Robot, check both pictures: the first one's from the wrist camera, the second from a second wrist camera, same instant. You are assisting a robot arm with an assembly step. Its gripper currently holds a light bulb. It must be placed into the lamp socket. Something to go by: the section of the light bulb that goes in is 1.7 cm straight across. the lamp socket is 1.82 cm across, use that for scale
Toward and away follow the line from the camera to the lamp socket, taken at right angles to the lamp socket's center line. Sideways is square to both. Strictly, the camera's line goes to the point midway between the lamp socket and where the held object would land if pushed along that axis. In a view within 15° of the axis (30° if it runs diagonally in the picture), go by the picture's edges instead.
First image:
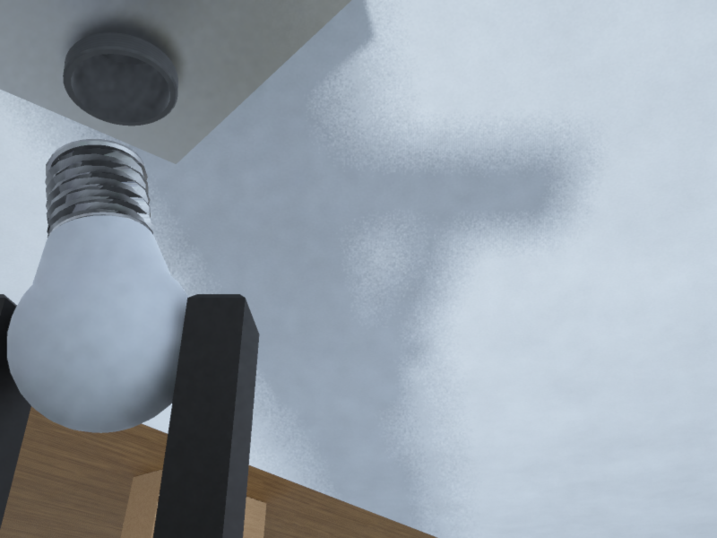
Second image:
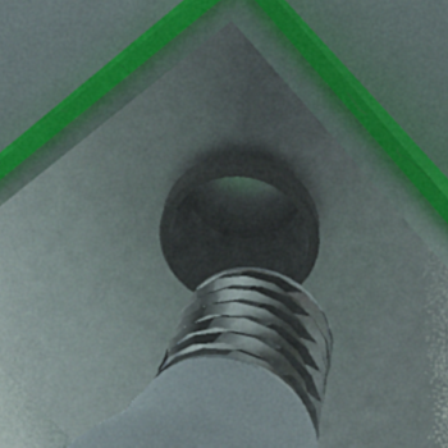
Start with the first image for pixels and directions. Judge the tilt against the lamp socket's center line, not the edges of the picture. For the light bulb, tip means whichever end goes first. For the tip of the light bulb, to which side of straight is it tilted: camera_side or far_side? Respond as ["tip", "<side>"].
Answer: ["tip", "far_side"]
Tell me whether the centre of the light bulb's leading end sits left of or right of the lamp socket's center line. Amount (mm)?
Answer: left, 3 mm
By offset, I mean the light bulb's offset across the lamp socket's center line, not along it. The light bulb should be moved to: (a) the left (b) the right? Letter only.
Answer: b
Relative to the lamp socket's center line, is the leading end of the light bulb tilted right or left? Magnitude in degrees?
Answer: left, 7°
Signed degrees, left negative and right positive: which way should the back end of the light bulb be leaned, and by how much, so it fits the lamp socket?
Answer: -7°
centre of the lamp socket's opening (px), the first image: (121, 90)
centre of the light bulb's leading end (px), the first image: (97, 168)
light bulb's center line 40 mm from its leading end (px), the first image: (110, 372)
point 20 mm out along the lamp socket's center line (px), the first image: (115, 171)
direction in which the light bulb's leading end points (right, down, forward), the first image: [-0.25, -0.84, 0.47]
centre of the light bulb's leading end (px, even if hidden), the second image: (257, 330)
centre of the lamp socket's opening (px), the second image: (238, 240)
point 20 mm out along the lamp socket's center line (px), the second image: (227, 329)
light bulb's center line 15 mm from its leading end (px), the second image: (230, 420)
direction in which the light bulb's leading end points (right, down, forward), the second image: [0.28, -0.31, 0.91]
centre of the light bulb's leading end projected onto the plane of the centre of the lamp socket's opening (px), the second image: (262, 244)
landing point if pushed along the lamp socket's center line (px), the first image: (104, 90)
